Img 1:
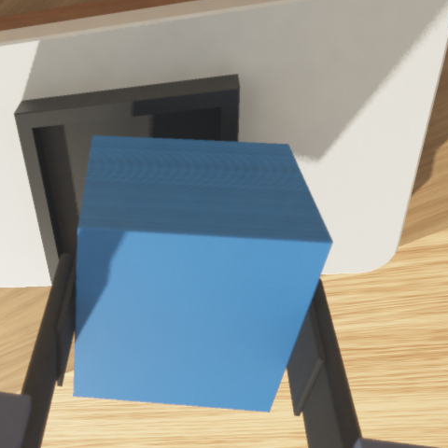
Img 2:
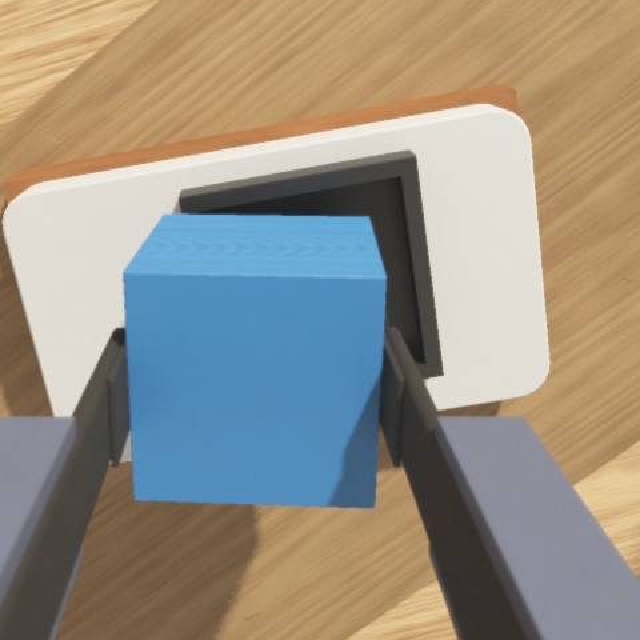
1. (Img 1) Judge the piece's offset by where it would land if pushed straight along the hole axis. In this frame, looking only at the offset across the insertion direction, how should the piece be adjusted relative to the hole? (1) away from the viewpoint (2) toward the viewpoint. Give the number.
1

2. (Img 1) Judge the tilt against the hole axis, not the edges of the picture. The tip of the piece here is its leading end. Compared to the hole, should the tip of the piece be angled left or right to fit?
Right.

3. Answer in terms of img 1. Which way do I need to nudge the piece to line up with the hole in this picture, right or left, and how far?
Left, 15 mm

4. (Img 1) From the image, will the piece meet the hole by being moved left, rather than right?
Yes

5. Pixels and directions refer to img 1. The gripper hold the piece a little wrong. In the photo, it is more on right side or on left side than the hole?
Right side

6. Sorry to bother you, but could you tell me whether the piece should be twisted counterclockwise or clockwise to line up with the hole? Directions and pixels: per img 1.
Counterclockwise
